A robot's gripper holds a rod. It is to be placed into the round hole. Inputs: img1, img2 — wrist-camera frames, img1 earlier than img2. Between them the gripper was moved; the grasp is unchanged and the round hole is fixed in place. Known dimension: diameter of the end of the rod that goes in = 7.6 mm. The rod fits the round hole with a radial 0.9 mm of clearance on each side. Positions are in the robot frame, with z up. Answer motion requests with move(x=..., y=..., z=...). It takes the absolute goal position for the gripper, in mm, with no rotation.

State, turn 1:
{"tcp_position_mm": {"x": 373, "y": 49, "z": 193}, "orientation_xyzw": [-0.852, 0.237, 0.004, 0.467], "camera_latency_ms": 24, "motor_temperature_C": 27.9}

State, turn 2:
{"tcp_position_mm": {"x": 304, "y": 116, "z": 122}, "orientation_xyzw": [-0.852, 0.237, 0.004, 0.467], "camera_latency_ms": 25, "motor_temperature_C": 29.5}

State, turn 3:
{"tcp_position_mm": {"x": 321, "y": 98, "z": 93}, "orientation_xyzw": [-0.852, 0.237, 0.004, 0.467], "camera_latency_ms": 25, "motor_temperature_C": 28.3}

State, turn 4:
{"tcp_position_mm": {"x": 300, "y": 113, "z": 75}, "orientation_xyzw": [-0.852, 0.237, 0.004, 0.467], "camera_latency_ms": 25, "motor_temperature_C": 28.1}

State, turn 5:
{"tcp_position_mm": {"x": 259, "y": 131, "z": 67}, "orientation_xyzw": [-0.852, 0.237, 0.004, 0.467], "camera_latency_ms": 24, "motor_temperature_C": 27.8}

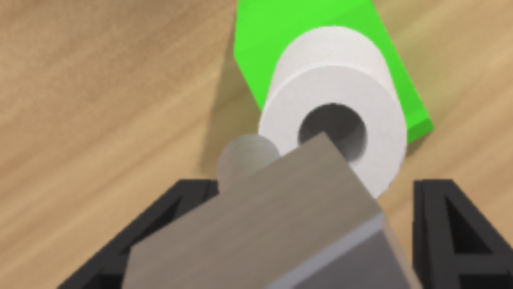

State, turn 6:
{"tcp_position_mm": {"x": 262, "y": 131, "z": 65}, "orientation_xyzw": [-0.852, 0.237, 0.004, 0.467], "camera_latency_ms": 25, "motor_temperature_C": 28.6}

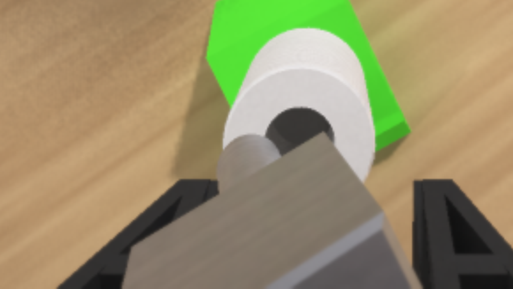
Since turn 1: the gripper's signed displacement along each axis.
{"x": -111, "y": 82, "z": -128}
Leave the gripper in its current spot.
move(x=262, y=131, z=65)
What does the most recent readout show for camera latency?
25 ms
